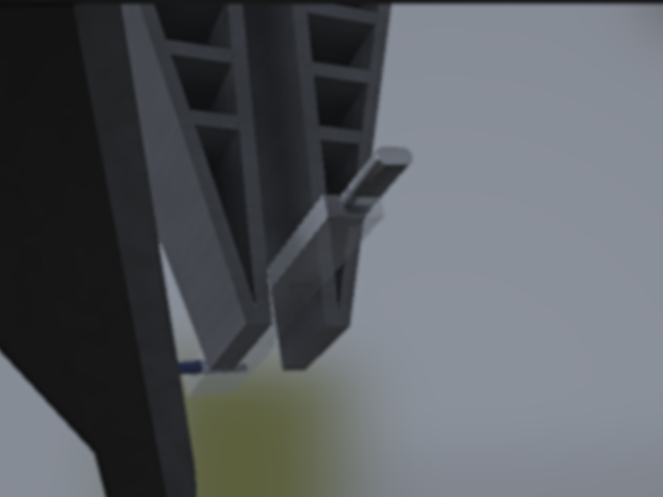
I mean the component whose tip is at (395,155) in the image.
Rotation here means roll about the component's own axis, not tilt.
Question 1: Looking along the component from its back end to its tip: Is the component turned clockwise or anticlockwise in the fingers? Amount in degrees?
Clockwise, 6°

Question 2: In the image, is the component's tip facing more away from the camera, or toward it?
Toward

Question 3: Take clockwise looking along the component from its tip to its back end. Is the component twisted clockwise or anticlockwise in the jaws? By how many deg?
Anticlockwise, 6°

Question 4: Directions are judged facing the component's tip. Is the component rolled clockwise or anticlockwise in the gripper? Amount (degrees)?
Anticlockwise, 6°
